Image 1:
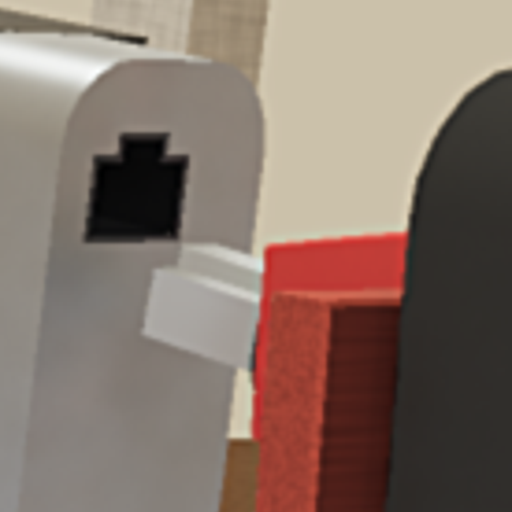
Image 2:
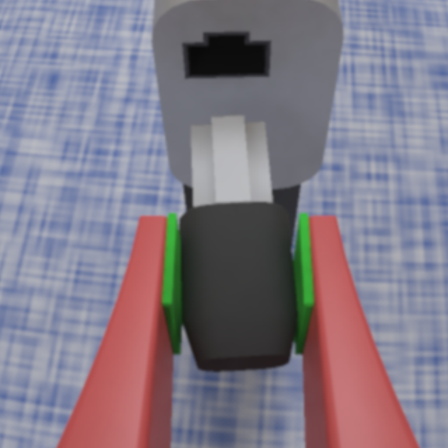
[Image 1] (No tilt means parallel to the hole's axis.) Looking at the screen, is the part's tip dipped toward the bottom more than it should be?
No

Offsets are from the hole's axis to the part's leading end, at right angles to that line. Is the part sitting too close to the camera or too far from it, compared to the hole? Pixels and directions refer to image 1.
Too far

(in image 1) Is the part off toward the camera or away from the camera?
away from the camera

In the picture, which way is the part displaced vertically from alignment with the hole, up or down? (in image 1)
Down

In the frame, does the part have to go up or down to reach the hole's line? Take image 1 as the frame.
It has to go up in the frame.

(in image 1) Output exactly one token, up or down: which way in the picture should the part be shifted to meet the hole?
up

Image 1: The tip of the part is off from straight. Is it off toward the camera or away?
toward
